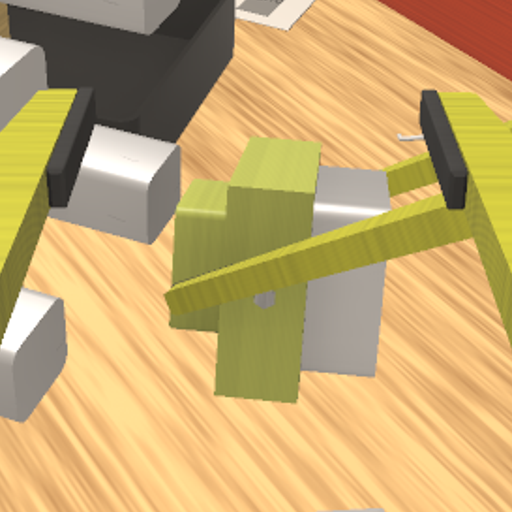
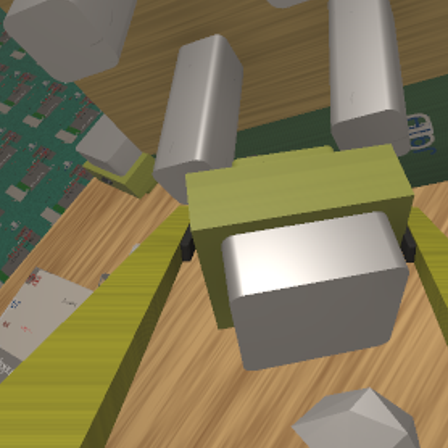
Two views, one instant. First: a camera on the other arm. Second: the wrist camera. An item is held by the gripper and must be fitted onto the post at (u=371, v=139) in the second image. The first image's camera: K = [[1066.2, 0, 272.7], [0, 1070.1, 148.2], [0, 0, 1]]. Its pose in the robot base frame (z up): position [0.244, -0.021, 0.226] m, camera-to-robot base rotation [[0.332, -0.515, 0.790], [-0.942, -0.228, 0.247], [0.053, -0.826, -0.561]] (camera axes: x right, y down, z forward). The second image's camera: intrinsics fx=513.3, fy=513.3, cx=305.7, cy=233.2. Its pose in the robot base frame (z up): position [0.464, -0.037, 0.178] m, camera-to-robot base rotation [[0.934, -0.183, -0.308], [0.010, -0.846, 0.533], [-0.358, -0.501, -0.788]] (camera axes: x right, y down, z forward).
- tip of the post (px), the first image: [164, 194]
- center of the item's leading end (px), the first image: [181, 250]
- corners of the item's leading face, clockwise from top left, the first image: [194, 176], [187, 288], [168, 331], [175, 207]
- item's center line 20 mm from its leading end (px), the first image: [270, 258]
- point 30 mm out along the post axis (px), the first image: [277, 224]
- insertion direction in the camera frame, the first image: [-0.94, -0.23, 0.25]
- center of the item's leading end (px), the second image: [284, 187]
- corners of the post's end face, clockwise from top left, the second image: [327, 125], [398, 106], [412, 153], [348, 168]
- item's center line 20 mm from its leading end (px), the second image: [298, 242]
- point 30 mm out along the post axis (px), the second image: [378, 224]
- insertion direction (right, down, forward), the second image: [0.01, -0.85, 0.53]
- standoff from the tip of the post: 15 mm
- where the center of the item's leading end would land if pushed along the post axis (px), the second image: [285, 146]
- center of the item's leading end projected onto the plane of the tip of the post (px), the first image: [119, 233]
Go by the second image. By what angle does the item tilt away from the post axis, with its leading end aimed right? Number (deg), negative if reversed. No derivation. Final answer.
-13
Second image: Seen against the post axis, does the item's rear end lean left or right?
right
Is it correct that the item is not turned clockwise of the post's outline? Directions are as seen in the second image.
No
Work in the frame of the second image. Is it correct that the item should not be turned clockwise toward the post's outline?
Yes
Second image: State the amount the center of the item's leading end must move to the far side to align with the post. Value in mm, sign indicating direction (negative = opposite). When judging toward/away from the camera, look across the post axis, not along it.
-2
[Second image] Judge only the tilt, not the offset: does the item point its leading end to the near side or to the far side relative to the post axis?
far side
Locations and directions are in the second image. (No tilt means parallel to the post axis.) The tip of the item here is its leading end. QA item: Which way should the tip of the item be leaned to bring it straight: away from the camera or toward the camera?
The tip should be leaned 5° toward the camera.
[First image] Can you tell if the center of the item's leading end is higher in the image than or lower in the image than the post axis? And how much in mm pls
lower, 12 mm
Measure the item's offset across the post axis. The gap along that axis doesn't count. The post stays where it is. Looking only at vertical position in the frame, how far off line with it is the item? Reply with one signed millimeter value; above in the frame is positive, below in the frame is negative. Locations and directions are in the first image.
-12 mm
